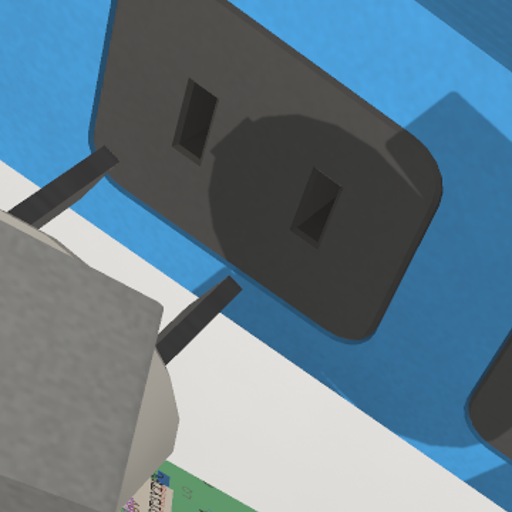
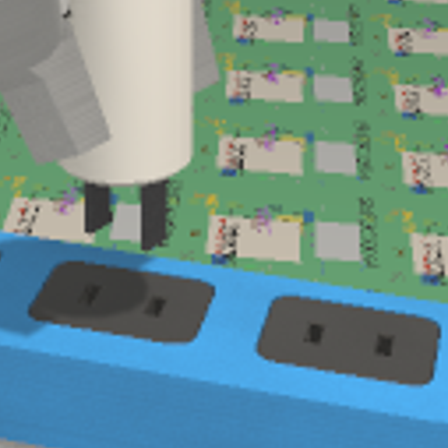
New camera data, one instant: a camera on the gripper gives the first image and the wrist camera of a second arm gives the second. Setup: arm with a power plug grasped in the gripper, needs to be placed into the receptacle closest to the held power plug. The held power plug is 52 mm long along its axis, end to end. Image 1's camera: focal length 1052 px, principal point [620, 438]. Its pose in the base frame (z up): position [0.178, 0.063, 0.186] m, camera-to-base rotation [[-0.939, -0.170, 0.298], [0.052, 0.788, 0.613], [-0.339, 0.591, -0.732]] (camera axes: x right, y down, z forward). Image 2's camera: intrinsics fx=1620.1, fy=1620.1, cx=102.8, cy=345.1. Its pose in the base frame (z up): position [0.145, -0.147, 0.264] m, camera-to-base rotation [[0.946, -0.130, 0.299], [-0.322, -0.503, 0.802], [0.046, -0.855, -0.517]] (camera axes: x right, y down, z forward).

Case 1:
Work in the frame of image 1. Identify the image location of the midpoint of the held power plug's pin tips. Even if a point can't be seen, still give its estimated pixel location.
[158, 234]
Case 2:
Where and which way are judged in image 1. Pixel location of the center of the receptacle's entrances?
[255, 166]
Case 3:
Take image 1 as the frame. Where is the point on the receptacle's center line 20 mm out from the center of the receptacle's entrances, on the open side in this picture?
[97, 274]
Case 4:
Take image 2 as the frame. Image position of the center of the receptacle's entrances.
[123, 300]
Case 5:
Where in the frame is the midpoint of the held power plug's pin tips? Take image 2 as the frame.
[126, 237]
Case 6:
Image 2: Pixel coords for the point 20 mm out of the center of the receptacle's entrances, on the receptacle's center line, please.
[128, 203]
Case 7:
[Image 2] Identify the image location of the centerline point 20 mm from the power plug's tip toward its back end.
[124, 135]
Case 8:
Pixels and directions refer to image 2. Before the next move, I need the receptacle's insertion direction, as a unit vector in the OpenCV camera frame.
[-0.05, 0.85, 0.52]
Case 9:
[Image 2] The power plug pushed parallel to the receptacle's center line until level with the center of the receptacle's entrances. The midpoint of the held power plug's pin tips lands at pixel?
[122, 299]
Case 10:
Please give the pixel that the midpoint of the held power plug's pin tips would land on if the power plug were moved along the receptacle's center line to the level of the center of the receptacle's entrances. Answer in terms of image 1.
[256, 168]
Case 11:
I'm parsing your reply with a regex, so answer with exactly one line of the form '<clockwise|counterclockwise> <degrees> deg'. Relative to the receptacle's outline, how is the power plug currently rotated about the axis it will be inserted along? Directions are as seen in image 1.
clockwise 22 deg
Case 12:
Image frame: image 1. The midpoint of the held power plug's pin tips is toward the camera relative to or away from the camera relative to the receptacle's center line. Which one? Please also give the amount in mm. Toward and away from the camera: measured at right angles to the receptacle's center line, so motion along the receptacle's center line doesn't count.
0 mm
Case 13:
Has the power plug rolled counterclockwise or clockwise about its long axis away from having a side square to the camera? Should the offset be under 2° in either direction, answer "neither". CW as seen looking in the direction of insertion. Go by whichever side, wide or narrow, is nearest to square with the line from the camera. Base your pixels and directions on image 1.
neither
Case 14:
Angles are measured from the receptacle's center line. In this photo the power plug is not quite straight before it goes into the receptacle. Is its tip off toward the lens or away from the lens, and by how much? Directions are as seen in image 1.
Away from the lens, 2°
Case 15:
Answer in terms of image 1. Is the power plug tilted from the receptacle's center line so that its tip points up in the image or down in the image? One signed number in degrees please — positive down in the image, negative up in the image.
-4
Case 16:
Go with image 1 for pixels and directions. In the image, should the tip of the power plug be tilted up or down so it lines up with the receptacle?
down
